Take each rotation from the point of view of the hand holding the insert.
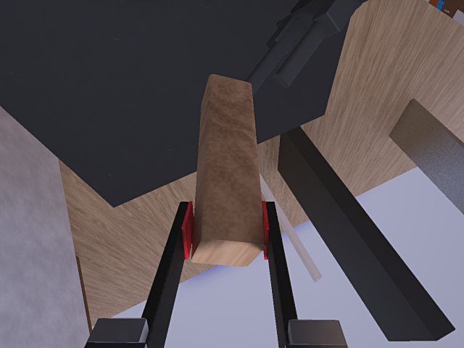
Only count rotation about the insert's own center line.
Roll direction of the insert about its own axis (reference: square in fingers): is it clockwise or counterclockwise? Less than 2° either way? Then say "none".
clockwise
